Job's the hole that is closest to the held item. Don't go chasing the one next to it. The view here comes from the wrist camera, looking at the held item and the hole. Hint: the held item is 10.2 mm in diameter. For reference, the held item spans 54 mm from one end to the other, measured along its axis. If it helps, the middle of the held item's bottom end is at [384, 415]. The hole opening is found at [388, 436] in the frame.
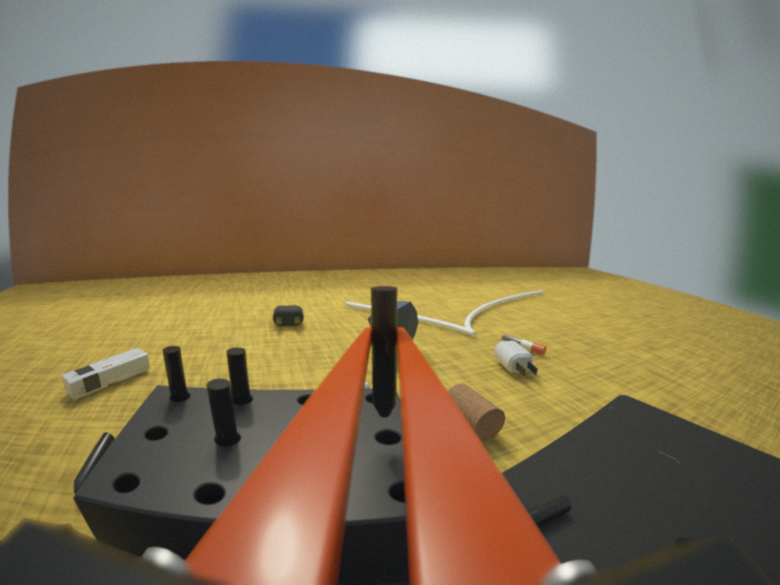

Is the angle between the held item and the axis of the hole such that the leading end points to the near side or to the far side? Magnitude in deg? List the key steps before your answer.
Leading end at [384, 415]
50 mm back along its center line: [384, 299]
If it were straight, that would be at [389, 300]
The difference has a component of 1.2 px to the far side
At about 0.65 px/mm, that's 1.2 / 0.65 = 1.8 mm
Its back end leans asin(1.8 / 50) = 2° that way, so its leading end points to the near side
Answer: 2 degrees to the near side
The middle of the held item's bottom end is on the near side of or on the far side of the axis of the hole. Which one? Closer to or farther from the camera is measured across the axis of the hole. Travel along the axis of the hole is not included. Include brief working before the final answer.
Leading end at [384, 415], hole at [388, 436]
Gap along the axis ≈ 14.8 mm
Pushed straight in, it lands at [383, 442]
Its miss has a component of 6.0 px to the near side
Scale that way ≈ 1.28 px/mm
Offset = 6.0 / 1.28 = 4.7 mm
Answer: Near side
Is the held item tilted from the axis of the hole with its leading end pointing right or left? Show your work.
Leading end at [384, 415]
50 mm back along its center line: [384, 299]
If it were straight, that would be at [389, 300]
The difference has a component of 5.7 px left
At about 2.64 px/mm, that's 5.7 / 2.64 = 2.2 mm
Its back end leans asin(2.2 / 50) = 3° that way, so its leading end points right
Answer: Right
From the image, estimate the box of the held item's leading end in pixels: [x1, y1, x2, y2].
[379, 412, 389, 417]
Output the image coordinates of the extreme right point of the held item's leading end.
[390, 415]
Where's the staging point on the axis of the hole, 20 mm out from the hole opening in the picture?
[390, 399]
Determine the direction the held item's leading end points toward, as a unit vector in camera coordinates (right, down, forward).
[0.00, 0.98, 0.19]
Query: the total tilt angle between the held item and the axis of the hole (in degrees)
3
